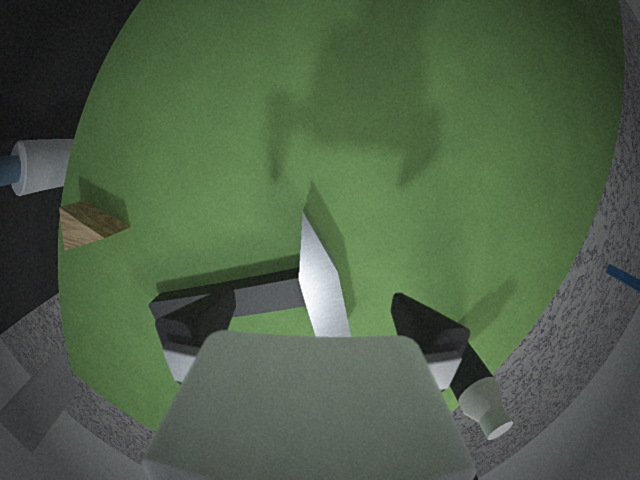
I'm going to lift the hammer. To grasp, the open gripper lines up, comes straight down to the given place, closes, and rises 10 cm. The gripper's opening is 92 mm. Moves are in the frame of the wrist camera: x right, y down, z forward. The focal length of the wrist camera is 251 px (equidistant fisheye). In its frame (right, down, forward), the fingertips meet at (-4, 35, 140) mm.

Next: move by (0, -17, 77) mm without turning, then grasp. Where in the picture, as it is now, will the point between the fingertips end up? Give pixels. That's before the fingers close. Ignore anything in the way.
(315, 261)

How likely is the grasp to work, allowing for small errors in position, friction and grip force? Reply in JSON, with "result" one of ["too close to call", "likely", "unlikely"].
{"result": "too close to call"}

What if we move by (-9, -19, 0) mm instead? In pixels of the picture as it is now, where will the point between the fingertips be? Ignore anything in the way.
(297, 269)

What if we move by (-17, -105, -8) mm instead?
(283, 119)

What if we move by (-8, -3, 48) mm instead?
(304, 282)

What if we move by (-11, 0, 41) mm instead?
(299, 288)
